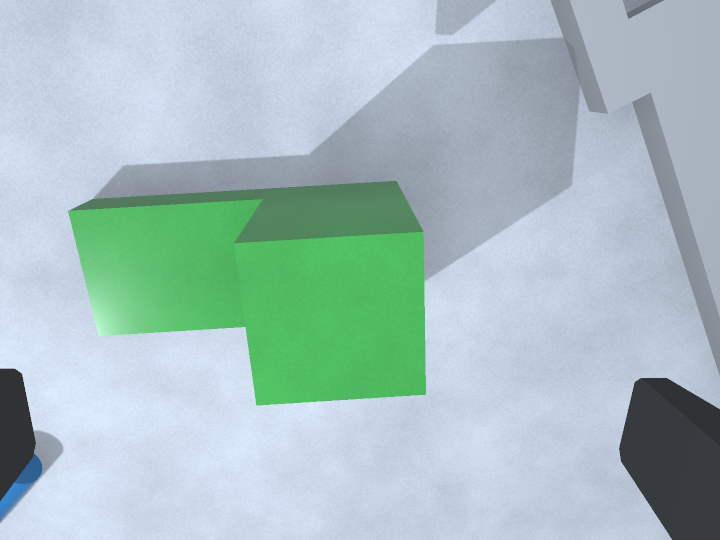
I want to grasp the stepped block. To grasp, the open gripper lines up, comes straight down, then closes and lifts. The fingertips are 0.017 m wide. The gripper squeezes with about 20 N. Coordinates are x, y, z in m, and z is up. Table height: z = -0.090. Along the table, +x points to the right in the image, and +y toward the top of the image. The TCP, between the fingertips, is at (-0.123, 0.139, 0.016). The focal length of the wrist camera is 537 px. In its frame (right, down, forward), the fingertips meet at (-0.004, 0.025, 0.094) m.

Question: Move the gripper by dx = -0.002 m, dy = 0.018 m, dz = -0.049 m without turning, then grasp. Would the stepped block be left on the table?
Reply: No.
